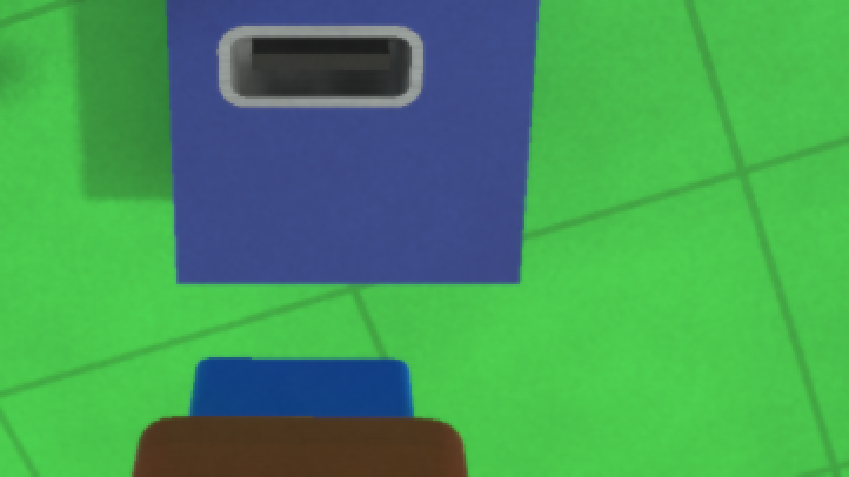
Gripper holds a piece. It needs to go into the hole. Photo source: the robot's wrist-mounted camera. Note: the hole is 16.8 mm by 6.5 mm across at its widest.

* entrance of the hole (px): [320, 66]
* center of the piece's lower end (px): [302, 391]
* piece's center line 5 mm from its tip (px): [301, 430]
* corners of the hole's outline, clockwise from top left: [229, 36], [411, 36], [409, 96], [230, 96]
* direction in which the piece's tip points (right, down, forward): [0.01, -0.22, 0.98]
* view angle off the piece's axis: 32 degrees
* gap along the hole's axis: 32.9 mm
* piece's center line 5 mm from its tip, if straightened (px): [302, 440]
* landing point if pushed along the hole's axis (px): [301, 146]
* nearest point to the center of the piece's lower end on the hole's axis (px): [326, 298]
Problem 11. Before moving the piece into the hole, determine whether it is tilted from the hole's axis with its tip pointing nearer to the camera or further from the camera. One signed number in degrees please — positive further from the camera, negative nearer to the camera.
10
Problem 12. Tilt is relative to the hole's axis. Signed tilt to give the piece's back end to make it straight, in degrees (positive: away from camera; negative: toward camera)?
+10°
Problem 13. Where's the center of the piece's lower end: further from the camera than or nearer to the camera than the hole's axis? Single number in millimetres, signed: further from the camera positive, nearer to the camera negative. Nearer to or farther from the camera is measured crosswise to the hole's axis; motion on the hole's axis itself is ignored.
8.7
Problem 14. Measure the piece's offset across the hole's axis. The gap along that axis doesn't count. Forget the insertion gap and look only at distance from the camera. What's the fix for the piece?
Move it toward the camera.
